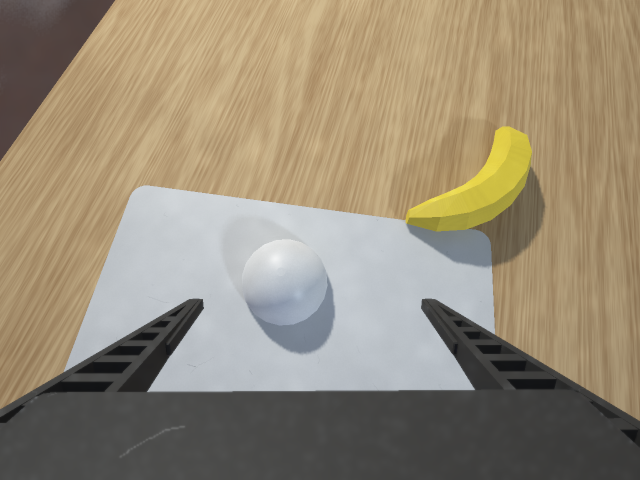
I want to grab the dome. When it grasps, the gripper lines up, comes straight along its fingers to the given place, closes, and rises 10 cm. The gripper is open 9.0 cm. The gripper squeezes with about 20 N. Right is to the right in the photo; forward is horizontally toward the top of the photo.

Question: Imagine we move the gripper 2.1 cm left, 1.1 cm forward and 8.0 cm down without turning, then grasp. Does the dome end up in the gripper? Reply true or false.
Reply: false
